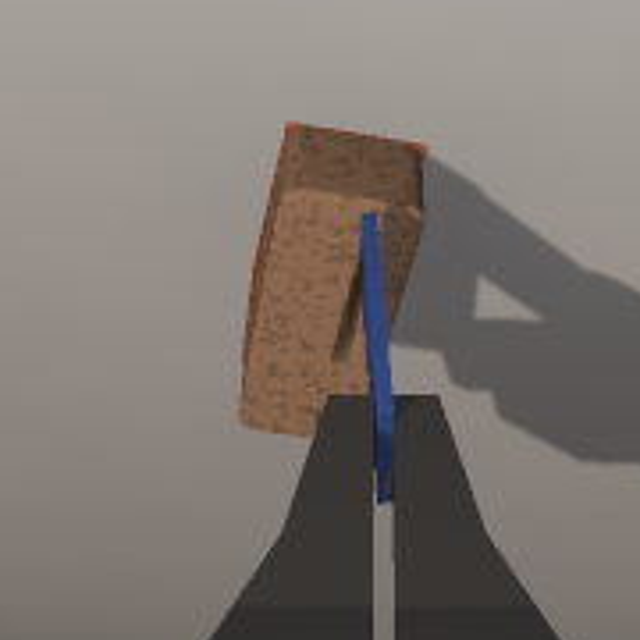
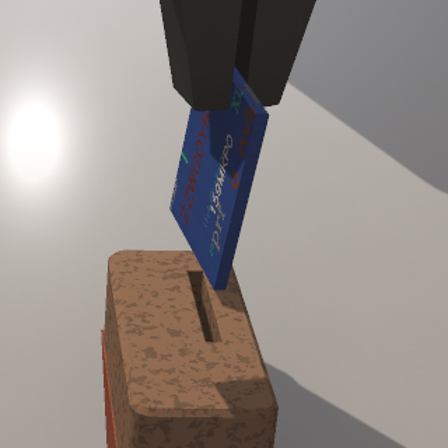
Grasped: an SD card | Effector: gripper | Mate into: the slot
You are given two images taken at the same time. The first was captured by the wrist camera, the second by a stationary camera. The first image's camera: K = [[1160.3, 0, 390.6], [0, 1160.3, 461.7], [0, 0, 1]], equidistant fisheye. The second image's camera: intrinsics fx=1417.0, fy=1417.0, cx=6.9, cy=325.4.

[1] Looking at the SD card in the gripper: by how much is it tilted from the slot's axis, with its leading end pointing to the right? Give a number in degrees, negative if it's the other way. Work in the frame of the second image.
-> -7
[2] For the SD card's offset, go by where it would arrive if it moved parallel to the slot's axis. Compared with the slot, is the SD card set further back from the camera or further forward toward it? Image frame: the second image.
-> Further back
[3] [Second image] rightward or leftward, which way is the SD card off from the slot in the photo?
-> leftward
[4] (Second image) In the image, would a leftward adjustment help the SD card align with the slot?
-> No
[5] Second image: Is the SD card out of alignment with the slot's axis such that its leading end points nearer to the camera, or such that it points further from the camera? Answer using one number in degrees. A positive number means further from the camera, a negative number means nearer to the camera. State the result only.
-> 7
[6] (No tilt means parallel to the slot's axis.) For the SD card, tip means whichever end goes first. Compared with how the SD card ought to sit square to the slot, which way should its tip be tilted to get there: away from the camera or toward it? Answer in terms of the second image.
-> Toward it
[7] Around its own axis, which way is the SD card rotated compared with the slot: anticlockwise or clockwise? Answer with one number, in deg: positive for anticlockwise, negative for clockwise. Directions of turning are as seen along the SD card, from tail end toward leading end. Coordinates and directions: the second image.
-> 12
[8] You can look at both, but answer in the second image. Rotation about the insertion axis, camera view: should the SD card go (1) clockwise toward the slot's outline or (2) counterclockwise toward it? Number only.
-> 1
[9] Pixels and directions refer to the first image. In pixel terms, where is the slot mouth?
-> (353, 309)
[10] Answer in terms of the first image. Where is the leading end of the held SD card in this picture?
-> (369, 267)
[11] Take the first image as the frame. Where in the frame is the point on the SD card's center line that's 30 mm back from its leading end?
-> (383, 448)
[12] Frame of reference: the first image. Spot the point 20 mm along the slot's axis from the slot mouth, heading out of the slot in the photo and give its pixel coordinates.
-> (352, 407)
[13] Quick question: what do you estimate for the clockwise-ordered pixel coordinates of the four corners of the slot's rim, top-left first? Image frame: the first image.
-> (361, 248), (378, 251), (346, 364), (331, 361)
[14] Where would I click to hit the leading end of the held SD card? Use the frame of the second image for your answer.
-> (196, 248)
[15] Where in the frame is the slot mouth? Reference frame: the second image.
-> (204, 304)
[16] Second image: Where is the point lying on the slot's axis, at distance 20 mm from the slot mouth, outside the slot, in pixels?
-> (215, 189)
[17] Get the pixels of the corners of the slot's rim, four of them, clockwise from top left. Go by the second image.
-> (187, 270), (202, 270), (222, 341), (206, 341)
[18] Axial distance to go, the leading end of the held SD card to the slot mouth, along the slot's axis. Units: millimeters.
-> 4.0 mm
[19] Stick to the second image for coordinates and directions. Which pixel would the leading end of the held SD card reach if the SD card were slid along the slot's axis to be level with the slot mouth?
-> (194, 270)
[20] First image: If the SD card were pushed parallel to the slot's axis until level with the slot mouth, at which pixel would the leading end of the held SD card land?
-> (369, 249)
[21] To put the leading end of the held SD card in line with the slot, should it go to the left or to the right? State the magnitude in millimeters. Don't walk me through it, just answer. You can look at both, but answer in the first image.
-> Left, 2.3 mm
